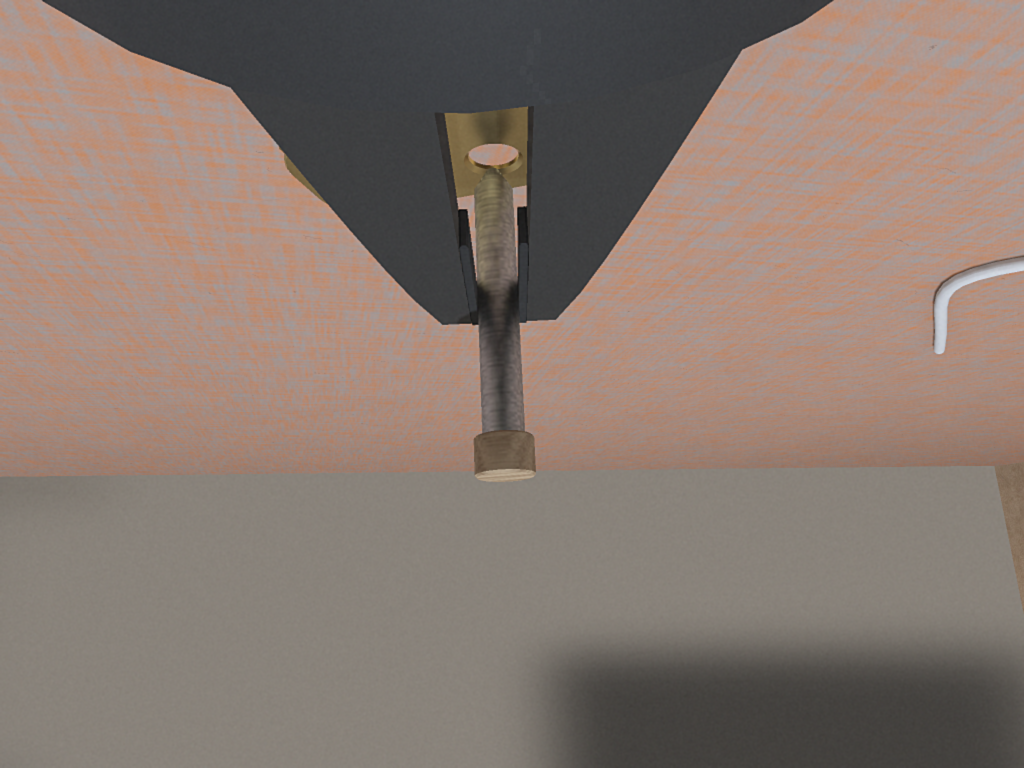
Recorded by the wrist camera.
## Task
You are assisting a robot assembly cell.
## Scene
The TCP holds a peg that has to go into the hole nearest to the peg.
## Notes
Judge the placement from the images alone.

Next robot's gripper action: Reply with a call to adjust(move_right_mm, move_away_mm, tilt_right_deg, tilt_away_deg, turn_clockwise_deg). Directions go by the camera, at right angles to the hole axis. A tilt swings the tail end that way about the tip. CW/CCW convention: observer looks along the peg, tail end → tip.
adjust(0.4, 0.5, 0, 3, 0)
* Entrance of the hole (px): [493, 160]
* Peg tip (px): [492, 170]
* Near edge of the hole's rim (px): [493, 146]
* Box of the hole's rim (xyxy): [468, 146, 518, 173]
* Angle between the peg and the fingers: 90 degrees
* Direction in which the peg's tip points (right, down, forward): [-0.04, -0.96, 0.29]
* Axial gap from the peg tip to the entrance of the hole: 3.3 mm
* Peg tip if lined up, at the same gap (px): [494, 172]
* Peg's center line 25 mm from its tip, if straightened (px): [496, 262]
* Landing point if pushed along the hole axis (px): [492, 159]
